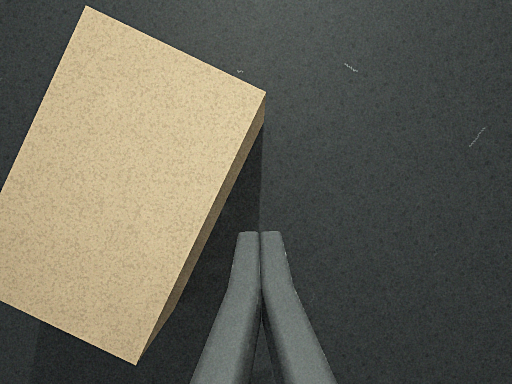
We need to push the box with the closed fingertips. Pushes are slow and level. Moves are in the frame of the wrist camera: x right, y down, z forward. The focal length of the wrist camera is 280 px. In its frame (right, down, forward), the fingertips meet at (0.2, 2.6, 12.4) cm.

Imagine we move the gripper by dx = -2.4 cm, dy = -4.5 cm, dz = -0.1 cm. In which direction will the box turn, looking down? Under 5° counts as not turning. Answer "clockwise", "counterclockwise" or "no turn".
counterclockwise

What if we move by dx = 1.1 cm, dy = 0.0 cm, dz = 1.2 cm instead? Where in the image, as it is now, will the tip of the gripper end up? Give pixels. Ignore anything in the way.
(281, 245)

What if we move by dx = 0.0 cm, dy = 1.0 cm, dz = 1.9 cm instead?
(259, 261)

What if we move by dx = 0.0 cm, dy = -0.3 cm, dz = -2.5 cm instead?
(261, 257)

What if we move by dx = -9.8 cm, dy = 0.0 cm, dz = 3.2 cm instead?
(83, 238)
